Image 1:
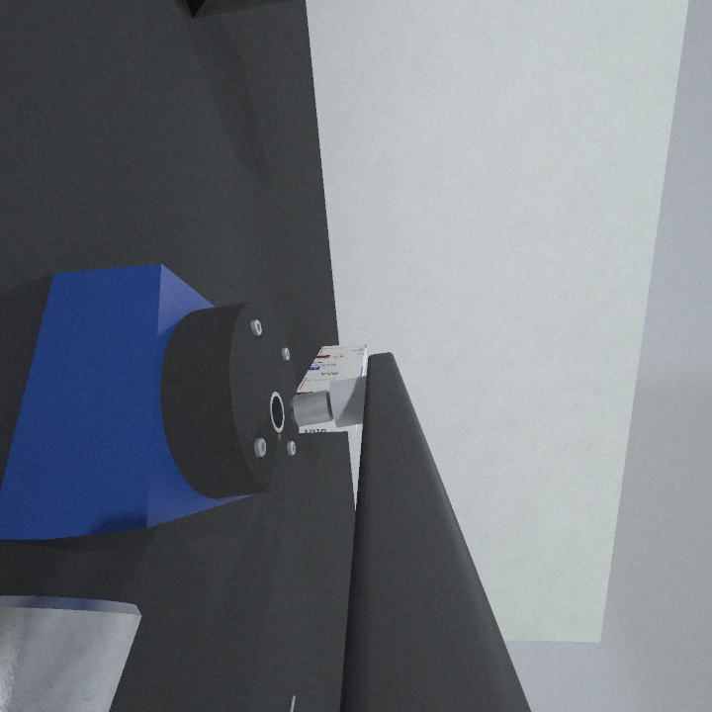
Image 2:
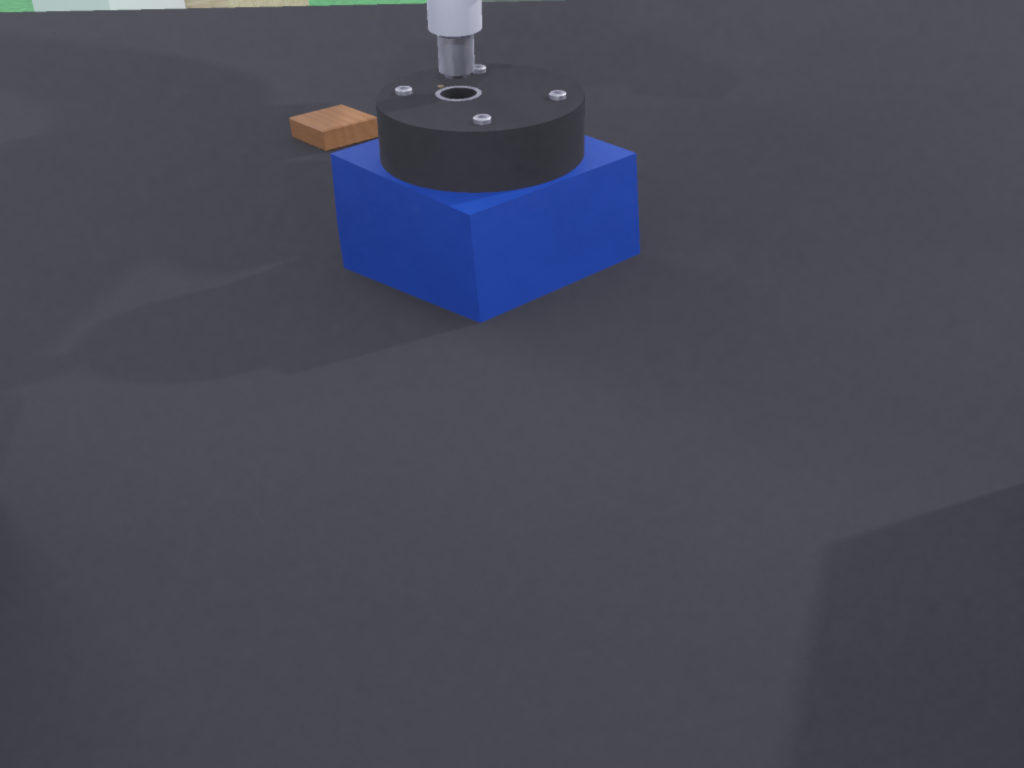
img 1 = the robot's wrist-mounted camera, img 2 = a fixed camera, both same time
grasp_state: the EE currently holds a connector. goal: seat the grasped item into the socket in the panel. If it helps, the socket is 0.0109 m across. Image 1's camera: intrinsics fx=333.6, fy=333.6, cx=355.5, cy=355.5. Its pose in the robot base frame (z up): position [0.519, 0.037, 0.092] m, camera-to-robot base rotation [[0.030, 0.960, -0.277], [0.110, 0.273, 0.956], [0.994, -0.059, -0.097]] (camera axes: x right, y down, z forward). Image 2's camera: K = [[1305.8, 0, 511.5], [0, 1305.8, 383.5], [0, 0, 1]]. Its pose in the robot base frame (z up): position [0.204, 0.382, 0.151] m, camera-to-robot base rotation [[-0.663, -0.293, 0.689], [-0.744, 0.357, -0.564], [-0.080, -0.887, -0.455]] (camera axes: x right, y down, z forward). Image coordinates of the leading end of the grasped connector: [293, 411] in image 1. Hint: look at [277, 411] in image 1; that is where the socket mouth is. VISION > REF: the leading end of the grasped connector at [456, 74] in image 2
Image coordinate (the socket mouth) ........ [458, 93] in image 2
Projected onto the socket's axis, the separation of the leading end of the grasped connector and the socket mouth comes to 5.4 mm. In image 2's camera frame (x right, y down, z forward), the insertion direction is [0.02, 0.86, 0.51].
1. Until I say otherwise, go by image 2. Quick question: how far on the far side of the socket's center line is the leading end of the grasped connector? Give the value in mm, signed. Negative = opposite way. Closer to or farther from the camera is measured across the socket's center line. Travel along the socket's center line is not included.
1
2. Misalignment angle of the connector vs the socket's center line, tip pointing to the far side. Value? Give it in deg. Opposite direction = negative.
3
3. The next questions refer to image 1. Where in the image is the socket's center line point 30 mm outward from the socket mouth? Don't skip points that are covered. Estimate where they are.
[365, 400]
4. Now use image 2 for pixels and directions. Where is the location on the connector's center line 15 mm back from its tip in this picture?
[455, 24]
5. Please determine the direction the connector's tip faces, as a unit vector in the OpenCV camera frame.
[0.01, 0.83, 0.55]
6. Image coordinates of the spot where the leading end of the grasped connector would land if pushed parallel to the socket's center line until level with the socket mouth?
[457, 92]
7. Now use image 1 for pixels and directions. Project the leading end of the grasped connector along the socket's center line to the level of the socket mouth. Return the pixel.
[277, 413]
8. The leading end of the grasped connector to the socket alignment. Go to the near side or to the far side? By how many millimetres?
0 mm
